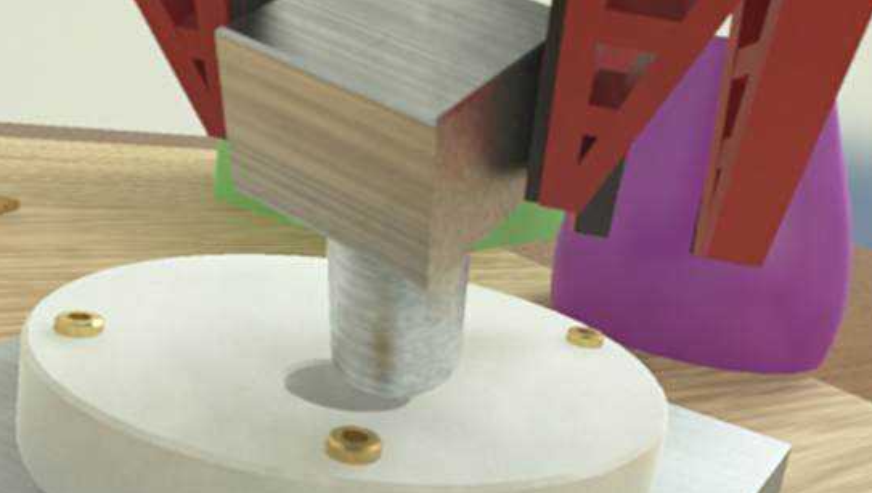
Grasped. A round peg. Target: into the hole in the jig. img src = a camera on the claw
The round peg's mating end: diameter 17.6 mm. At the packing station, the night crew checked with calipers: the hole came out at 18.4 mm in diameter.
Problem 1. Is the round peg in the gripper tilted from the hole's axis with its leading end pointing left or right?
Right

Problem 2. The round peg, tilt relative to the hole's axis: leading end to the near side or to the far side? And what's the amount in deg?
28° to the far side

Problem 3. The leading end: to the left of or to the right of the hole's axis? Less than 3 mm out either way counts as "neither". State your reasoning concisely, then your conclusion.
Leading end at (396, 347), hole at (349, 383)
Gap along the axis ≈ 8.7 mm
Pushed straight in, it lands at (387, 407)
Its miss has a component of 41.0 px right
Scale that way ≈ 7.14 px/mm
Offset = 41.0 / 7.14 = 5.7 mm
Answer: Right

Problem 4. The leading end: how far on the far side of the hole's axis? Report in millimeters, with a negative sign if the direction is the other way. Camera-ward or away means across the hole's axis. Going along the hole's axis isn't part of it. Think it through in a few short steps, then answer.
Leading end at (396, 347), hole at (349, 383)
Gap along the axis ≈ 8.7 mm
Pushed straight in, it lands at (387, 407)
Its miss has a component of 18.3 px to the near side
Scale that way ≈ 2.7 px/mm
Offset = 18.3 / 2.7 = 6.8 mm
Answer: -6.8

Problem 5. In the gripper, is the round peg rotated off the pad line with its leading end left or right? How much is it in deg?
0°
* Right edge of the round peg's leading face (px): (461, 352)
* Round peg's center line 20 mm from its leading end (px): (399, 232)
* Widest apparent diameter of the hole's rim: 128 px
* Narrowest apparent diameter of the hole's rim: 47 px
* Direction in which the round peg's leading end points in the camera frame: [-0.05, 0.76, 0.65]
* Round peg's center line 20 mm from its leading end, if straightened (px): (418, 202)
